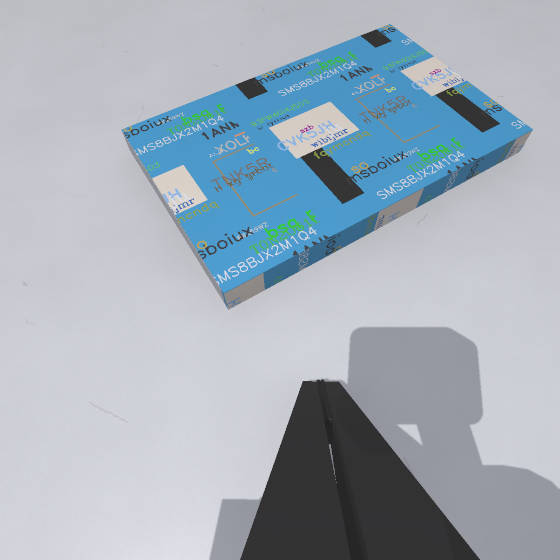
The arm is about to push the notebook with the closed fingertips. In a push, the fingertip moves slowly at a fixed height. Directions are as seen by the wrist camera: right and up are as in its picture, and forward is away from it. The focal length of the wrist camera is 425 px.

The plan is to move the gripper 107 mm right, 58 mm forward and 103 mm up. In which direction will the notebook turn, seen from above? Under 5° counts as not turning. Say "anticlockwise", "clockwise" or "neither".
neither
